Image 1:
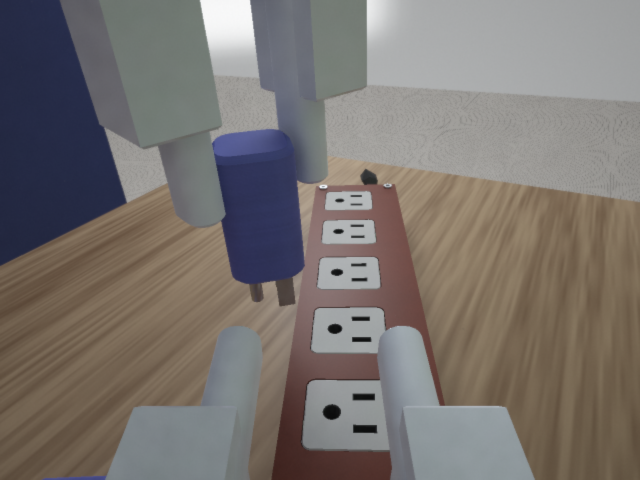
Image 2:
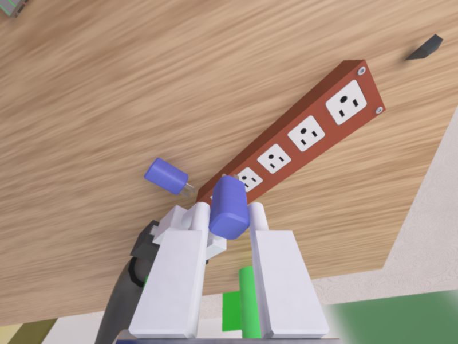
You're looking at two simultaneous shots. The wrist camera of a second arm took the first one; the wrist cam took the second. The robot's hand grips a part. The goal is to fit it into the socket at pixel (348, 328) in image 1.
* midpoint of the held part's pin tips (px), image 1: (272, 296)
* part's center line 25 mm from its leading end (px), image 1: (264, 243)
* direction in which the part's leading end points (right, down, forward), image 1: [0.06, 0.85, 0.52]
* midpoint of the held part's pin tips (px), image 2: (228, 177)
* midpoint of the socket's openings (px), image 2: (247, 180)
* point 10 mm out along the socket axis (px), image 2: (248, 185)
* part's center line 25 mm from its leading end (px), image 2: (228, 193)
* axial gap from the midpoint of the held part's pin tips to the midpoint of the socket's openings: 19.0 mm
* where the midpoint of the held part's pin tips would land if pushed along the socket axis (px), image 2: (228, 167)
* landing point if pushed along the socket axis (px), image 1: (277, 332)
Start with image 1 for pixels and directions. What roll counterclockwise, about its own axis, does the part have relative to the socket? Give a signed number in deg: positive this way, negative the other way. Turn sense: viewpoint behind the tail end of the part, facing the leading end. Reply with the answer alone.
13.9
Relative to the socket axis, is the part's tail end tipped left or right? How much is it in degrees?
0.6° left
